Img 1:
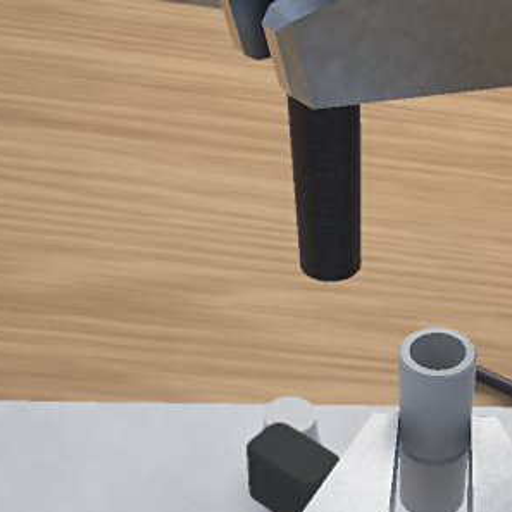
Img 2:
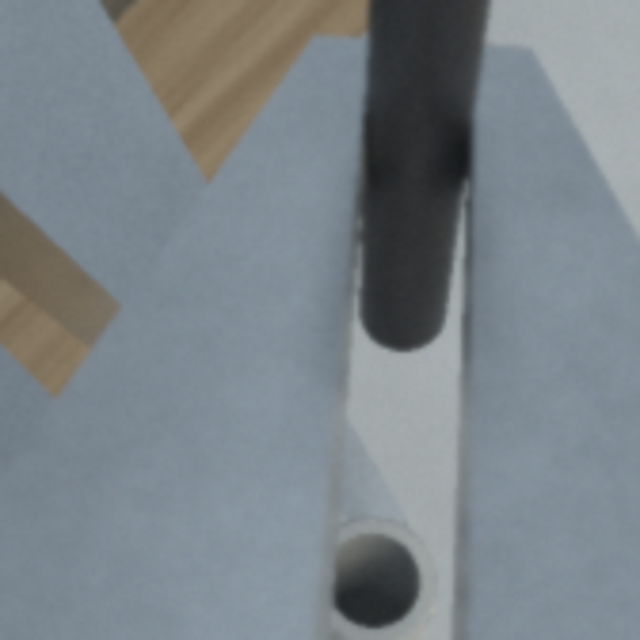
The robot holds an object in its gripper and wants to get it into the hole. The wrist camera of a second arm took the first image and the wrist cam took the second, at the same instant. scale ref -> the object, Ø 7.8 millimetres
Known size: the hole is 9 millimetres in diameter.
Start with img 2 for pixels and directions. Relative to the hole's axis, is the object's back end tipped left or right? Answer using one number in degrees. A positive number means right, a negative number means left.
-2

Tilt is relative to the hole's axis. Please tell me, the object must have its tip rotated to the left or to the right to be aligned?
To the left.

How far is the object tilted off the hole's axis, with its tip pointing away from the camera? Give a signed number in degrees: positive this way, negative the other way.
1

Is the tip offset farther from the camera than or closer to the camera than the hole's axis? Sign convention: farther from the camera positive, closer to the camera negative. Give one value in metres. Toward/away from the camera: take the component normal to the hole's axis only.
0.017
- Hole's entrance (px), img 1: (437, 350)
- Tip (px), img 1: (330, 263)
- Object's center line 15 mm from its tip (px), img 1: (326, 153)
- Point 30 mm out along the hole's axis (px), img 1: (445, 174)
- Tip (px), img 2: (402, 310)
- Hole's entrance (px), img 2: (373, 580)
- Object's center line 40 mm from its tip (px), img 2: (423, 72)
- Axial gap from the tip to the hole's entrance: 0.023 m
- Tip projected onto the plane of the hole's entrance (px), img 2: (385, 407)
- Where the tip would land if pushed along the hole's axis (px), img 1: (341, 391)
